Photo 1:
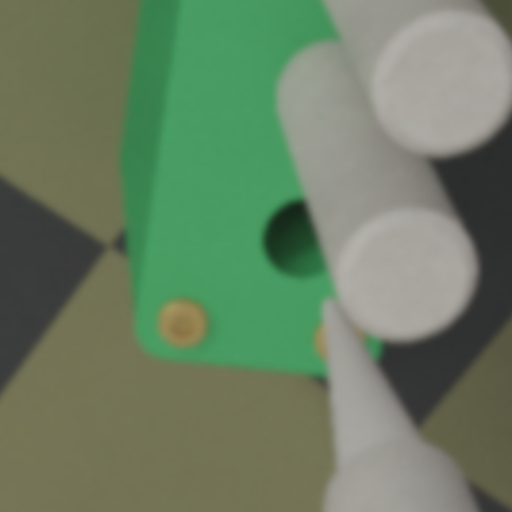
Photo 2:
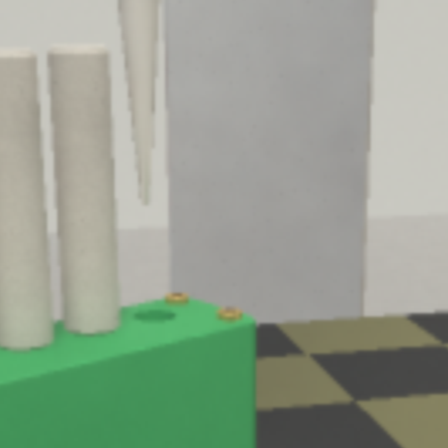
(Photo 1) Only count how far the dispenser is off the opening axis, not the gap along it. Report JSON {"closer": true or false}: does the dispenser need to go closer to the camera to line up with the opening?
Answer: {"closer": false}
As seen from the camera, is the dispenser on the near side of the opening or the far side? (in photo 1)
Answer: near
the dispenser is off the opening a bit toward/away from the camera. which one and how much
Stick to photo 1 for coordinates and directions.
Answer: toward, 1.5 mm
